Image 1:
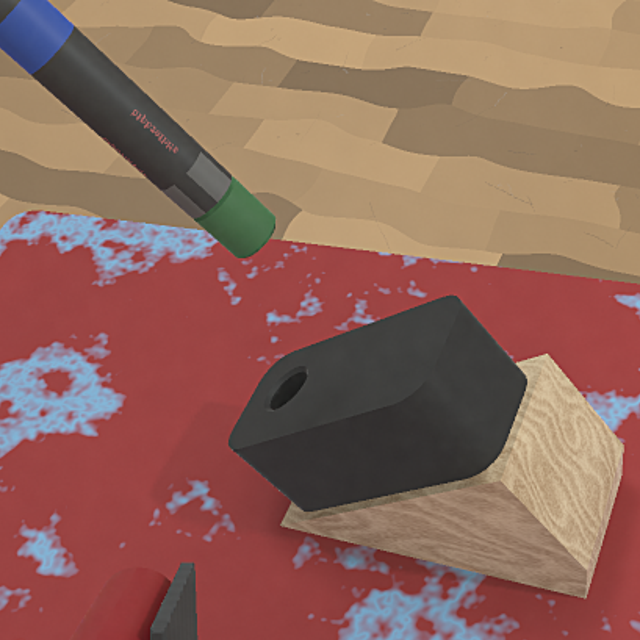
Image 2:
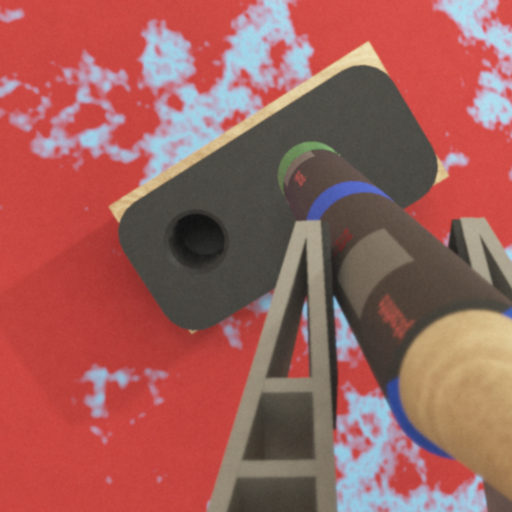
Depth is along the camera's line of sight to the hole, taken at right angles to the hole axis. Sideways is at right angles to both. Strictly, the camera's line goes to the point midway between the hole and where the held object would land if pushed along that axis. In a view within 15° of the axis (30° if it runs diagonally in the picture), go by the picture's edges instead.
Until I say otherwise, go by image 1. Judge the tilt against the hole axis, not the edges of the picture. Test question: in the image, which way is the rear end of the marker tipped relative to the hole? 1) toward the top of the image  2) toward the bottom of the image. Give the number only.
2
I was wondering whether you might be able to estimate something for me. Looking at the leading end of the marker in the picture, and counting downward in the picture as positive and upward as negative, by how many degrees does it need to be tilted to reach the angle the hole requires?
+4°
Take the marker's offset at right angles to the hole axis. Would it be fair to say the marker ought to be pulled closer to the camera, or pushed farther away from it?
pushed
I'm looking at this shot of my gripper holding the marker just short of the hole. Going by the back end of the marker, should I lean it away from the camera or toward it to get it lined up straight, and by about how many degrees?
Away from the camera, 5°
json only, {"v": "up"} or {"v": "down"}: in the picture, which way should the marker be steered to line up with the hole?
{"v": "down"}
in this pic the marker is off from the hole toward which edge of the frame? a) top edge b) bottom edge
a
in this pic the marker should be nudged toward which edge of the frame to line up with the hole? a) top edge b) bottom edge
b
